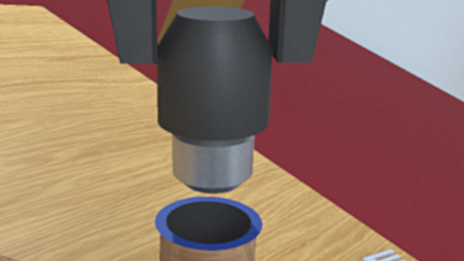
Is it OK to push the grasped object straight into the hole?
No. Shift the grasped object 5.8 mm toward the camera. Then guide it straight in.
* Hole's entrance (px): (208, 221)
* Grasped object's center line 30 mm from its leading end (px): (214, 44)
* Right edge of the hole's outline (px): (251, 223)
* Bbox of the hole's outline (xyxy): [166, 201, 251, 244]
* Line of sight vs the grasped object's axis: 65°
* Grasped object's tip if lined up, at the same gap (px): (209, 193)
